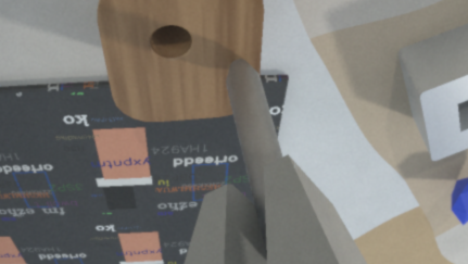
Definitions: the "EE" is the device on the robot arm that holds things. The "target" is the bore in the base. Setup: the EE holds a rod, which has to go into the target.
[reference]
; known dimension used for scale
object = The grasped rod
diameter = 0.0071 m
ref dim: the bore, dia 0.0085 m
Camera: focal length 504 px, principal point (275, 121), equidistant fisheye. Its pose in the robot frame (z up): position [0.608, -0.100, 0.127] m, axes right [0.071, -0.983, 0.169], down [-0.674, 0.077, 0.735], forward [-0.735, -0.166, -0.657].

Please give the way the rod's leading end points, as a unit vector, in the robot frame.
[0.10, 0.07, -0.99]
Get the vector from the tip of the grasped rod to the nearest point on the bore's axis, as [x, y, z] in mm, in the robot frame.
[6.8, 13.9, 0.0]
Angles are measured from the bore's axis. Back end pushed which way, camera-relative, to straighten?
Toward the camera.
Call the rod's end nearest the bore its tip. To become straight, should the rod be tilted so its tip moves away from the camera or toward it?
It should be tilted so its tip moves away from the camera.
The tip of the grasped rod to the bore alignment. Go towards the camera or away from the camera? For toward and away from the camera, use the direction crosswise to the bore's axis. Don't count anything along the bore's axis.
towards
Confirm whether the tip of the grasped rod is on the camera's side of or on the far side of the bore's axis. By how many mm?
far side, 8 mm
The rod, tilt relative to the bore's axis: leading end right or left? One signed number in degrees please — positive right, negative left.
-4
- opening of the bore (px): (171, 43)
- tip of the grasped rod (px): (239, 65)
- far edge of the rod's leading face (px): (239, 70)
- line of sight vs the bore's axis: 38 degrees
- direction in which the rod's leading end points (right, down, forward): [-0.23, -0.79, 0.57]
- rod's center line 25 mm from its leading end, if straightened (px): (255, 157)
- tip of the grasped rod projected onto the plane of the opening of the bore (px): (238, 63)
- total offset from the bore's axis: 15 mm
